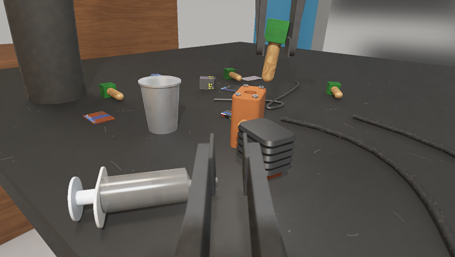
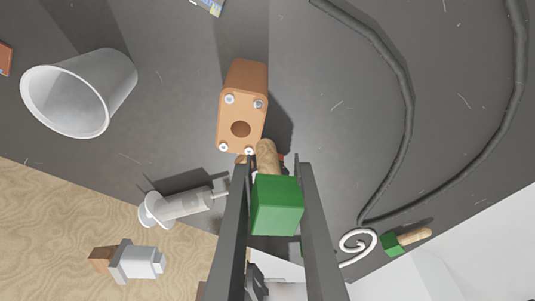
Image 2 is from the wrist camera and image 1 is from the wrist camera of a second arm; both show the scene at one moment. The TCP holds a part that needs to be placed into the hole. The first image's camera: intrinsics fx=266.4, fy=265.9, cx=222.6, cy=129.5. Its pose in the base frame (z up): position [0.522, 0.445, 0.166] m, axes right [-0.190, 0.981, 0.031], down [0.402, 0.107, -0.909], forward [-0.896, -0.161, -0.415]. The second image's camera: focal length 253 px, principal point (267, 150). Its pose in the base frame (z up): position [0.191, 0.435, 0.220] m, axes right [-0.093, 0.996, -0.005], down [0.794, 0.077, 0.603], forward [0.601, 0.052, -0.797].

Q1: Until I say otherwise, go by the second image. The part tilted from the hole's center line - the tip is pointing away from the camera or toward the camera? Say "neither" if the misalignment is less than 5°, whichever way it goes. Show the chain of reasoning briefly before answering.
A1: Tip at (264, 142)
50 mm back along its center line: (276, 214)
If it were straight, that would be at (262, 214)
The difference has a component of 1.2 px toward the camera
At about 1.62 px/mm, that's 1.2 / 1.62 = 0.7 mm
Its back end leans asin(0.7 / 50) = 1° that way, so its tip points away from the camera
Answer: neither
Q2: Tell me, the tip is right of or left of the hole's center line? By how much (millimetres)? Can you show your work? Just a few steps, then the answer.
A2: Tip at (264, 142), hole at (240, 129)
Gap along the axis ≈ 11.7 mm
Pushed straight in, it lands at (264, 131)
Its miss has a component of 24.1 px right
Scale that way ≈ 1.69 px/mm
Offset = 24.1 / 1.69 = 14.3 mm
Answer: right, 14.3 mm
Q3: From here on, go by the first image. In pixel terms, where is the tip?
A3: (266, 81)
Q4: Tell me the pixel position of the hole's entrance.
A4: (250, 92)
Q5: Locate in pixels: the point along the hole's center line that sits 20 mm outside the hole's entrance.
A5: (252, 71)
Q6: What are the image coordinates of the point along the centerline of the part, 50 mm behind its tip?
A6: (278, 24)
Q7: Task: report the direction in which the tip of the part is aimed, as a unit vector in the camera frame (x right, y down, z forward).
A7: [-0.14, 0.90, 0.42]
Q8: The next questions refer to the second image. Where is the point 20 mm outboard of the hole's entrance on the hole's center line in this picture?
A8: (237, 149)
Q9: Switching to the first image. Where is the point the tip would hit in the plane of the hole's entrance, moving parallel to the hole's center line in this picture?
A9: (265, 93)
